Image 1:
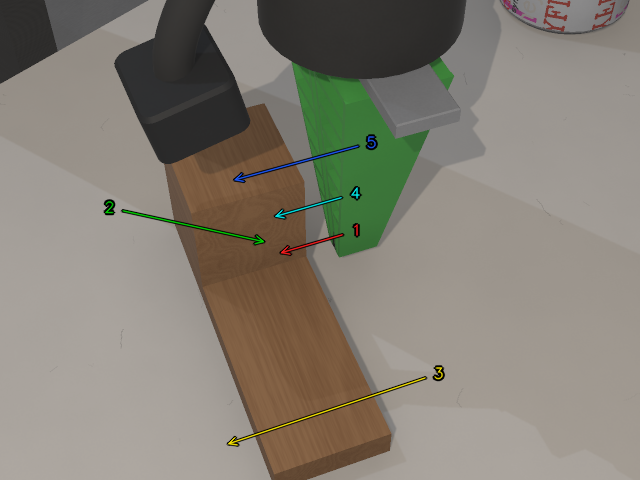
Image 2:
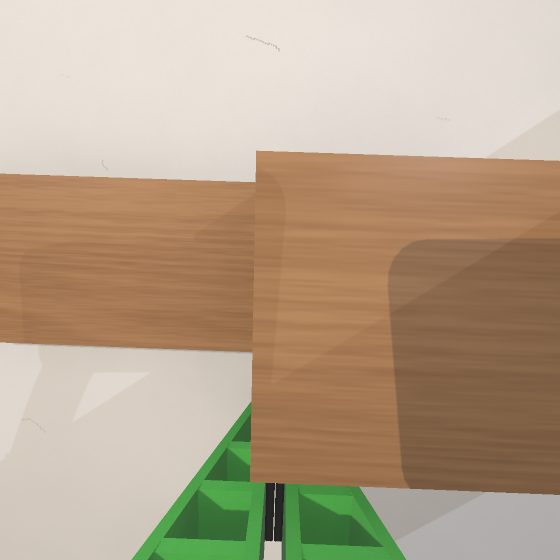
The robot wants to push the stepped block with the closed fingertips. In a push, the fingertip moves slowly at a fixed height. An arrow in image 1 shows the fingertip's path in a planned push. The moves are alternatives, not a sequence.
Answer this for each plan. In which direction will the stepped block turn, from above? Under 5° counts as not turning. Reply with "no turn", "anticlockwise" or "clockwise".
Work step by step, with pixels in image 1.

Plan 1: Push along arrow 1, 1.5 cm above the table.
Center of mass: (250, 249)
Path: (342, 234) to (281, 252)
The line of the push goes through the center of mass.
That leaves almost no lever to turn it.
Answer: no turn

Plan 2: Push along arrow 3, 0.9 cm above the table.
Center of mass: (250, 249)
Path: (425, 377) to (228, 443)
Looking along the push, its line passes 7.5 cm left of the center of mass.
Pushing on the left turns it clockwise.
Answer: clockwise
